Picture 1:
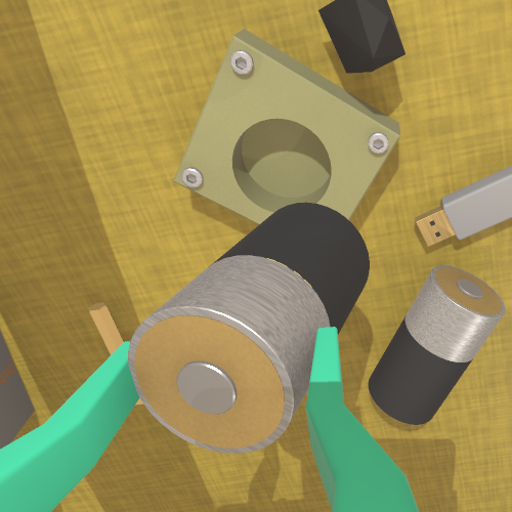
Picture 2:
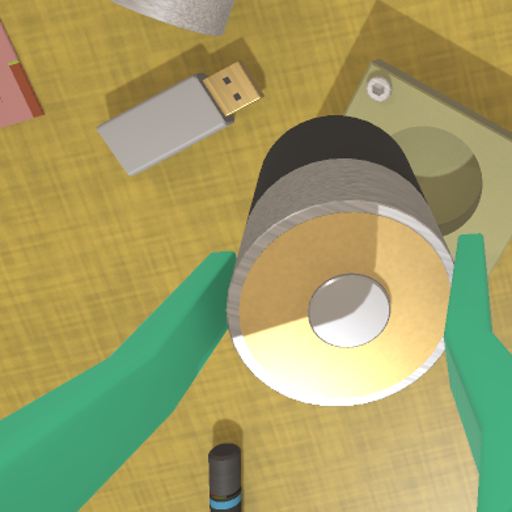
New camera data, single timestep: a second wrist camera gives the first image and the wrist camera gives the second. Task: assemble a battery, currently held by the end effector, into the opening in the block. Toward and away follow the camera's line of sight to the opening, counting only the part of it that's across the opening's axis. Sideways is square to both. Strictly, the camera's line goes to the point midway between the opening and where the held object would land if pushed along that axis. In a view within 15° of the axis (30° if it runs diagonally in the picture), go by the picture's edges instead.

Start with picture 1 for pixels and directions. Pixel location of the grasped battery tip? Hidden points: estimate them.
[312, 258]

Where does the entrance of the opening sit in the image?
[282, 168]

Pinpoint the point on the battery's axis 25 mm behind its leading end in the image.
[280, 298]

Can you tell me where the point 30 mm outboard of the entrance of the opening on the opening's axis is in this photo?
[267, 202]

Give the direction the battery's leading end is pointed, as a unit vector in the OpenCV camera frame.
[0.20, -0.45, 0.87]

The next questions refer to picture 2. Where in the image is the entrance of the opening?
[424, 183]

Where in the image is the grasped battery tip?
[338, 187]

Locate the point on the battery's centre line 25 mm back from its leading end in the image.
[341, 225]

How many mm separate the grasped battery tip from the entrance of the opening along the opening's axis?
47.3 mm

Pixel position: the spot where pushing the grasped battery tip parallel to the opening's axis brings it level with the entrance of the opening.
[371, 151]

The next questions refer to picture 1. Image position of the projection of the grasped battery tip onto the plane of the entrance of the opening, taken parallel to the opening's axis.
[326, 195]

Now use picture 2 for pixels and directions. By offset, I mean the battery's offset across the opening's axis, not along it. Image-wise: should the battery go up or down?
Down

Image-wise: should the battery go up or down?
Down

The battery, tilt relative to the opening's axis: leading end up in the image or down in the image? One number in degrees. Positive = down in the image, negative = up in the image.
-5

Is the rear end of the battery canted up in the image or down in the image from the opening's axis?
down

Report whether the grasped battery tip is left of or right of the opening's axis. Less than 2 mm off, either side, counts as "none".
left

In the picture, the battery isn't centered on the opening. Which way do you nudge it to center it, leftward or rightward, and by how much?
Rightward, 14.8 mm

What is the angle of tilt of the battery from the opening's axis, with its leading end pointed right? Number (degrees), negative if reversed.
-12

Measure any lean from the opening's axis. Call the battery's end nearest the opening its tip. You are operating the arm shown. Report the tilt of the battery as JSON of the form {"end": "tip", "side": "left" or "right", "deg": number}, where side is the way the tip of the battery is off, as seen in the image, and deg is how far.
{"end": "tip", "side": "left", "deg": 12}

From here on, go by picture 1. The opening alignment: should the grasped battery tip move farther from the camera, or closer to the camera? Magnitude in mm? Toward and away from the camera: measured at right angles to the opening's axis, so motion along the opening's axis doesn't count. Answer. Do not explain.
4.0 mm closer

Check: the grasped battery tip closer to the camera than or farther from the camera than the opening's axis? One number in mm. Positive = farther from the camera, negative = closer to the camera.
4.0
